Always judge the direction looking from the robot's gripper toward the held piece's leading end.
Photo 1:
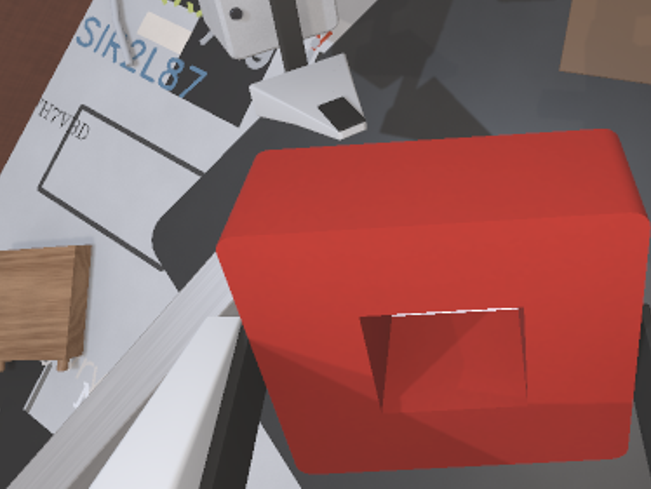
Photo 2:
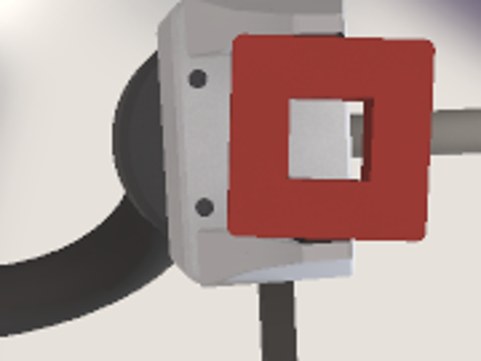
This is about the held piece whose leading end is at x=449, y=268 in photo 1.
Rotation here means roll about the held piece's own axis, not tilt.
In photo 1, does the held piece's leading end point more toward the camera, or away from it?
Away

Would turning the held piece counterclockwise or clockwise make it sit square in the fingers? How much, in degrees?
Clockwise, 5°
